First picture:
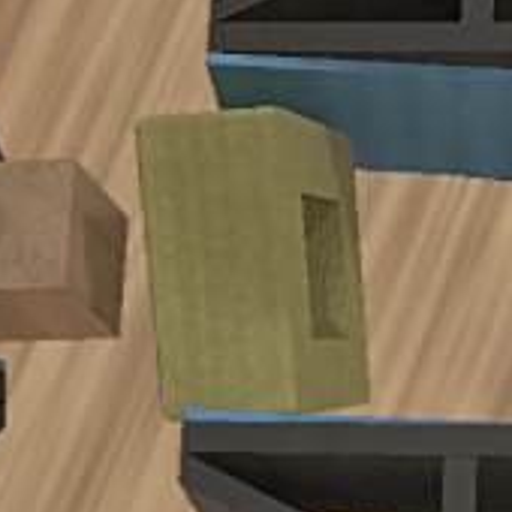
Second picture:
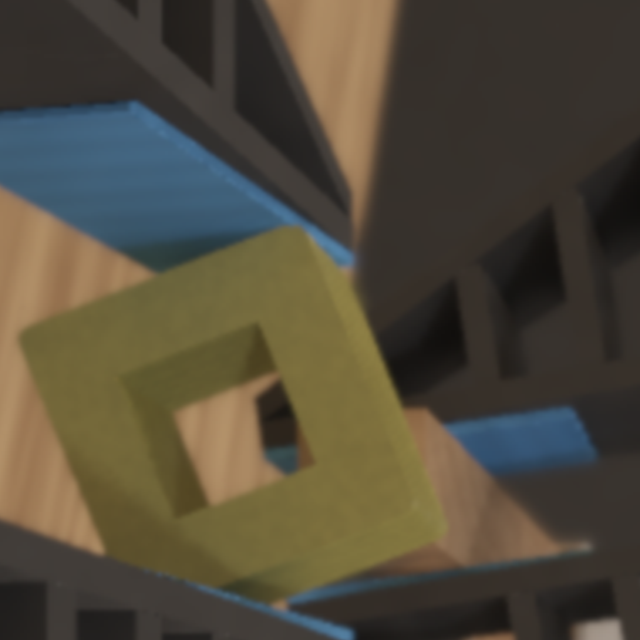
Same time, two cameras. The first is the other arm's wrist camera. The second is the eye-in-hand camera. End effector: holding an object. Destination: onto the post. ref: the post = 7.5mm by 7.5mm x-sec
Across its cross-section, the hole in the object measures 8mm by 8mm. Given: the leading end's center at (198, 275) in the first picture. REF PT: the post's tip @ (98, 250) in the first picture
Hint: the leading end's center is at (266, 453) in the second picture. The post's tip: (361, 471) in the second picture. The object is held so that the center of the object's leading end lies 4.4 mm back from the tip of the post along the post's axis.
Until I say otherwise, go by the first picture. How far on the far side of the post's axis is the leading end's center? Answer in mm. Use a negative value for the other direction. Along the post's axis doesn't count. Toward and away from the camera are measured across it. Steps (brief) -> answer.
The first picture: leading end at (198, 275), post at (98, 250)
The second picture: leading end at (266, 453), post at (361, 471)
Let g be the gap along the axis, d the offset away from the first picture's camera, and s the offset downward in the first picture
s ≈ 1.6 mm
In the first picture it looks 5.6 mm out along the axis: 0.92 g + 0.4 d = 5.6
In the second picture it looks 2.6 mm across the axis (down is positive): 0.89 d - 0.45 s = 2.6
Solving: g = 4.5 mm, d = 3.7 mm
Final answer: 3.7
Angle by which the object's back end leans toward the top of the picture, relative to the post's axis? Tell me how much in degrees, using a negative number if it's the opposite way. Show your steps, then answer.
Leading end at (198, 275)
10 mm back along its center line: (363, 266)
If it were straight, that would be at (363, 269)
The difference has a component of 3.3 px toward the top of the picture
At about 17.89 px/mm, that's 3.3 / 17.89 = 0.2 mm
Its back end leans asin(0.2 / 10) = 1° that way, so its leading end points toward the bottom of the picture
Final answer: 1
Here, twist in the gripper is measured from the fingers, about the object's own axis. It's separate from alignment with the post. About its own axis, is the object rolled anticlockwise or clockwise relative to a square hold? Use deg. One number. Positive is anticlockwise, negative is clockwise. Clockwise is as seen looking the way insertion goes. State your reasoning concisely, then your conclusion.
Across its leading end, its midline runs from (185, 131) to (211, 415)
Square in the fingers, that would run from (204, 147) to (192, 407)
So it's rolled about 22° anticlockwise
Final answer: 22
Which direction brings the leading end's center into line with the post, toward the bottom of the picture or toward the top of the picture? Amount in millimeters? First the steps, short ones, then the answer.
Leading end at (198, 275), post at (98, 250)
Gap along the axis ≈ 4.4 mm
Pushed straight on, it lands at (127, 278)
Its miss has a component of 28.9 px toward the bottom of the picture
Scale that way ≈ 17.91 px/mm
Offset = 28.9 / 17.91 = 1.6 mm
Final answer: Up, 1.6 mm
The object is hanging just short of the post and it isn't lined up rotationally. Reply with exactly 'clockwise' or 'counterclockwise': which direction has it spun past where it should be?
counterclockwise
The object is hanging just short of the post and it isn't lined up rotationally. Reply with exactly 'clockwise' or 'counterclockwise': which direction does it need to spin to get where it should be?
clockwise
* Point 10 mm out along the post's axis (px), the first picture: (267, 244)
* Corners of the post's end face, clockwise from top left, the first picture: (74, 157), (128, 218), (120, 338), (64, 286)
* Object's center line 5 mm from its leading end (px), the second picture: (235, 432)
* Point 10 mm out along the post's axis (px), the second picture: (307, 427)
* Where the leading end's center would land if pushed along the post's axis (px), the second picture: (292, 472)
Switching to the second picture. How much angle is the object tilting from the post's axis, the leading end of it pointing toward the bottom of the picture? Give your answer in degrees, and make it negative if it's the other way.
-1
